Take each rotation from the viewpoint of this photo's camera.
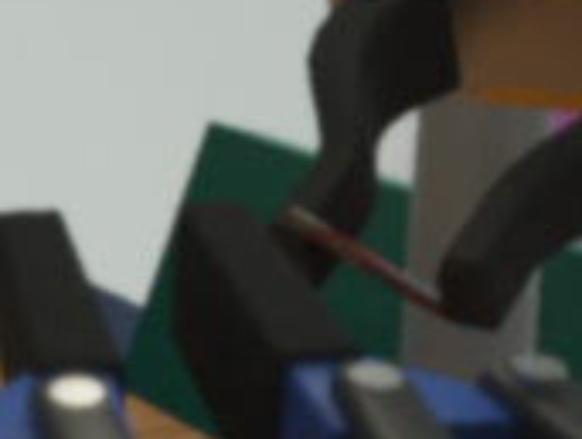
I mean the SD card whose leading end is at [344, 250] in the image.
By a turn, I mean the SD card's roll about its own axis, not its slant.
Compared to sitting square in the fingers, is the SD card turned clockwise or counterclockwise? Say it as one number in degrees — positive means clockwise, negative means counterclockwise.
20.4
